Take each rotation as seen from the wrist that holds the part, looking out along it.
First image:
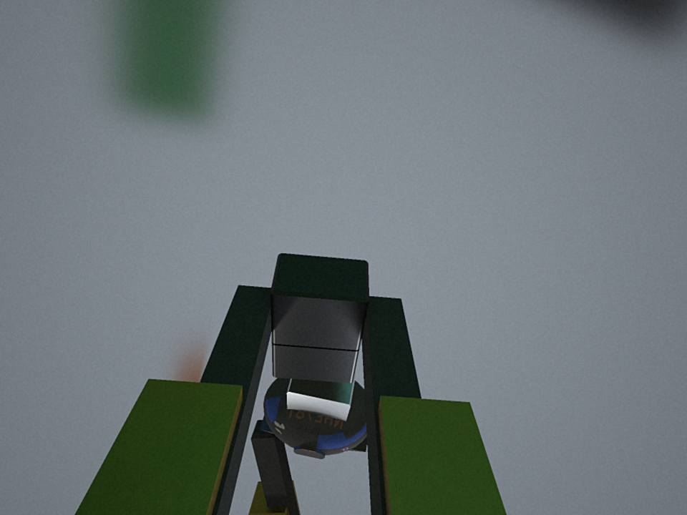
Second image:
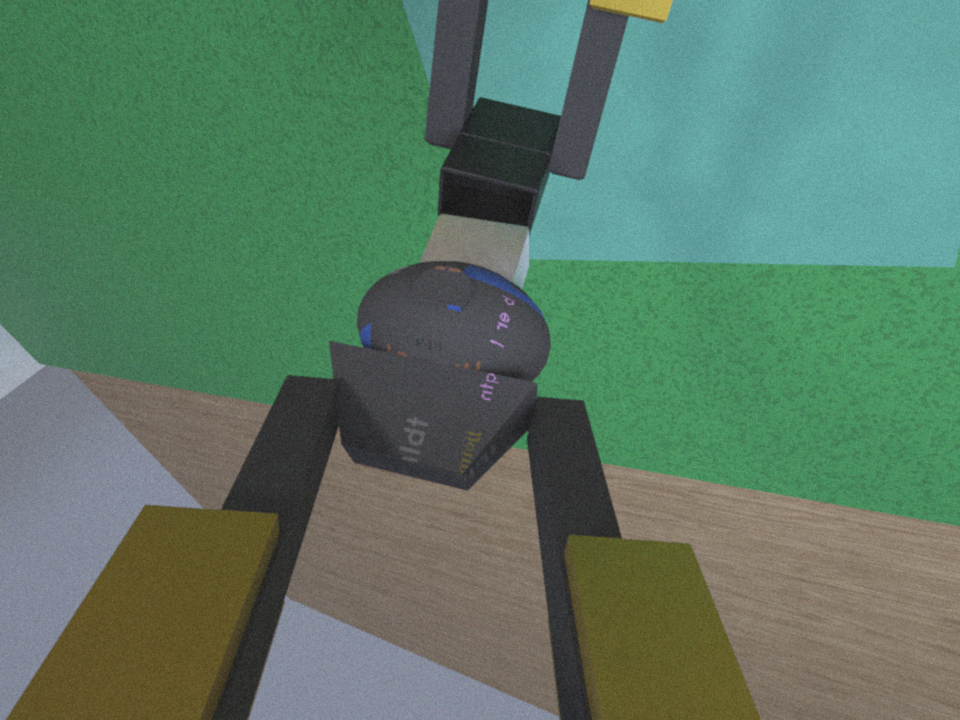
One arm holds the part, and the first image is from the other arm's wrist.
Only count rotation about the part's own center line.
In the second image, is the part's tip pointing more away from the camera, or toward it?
away
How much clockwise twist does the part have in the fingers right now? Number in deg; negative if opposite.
-10
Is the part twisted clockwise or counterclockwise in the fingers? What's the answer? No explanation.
counterclockwise
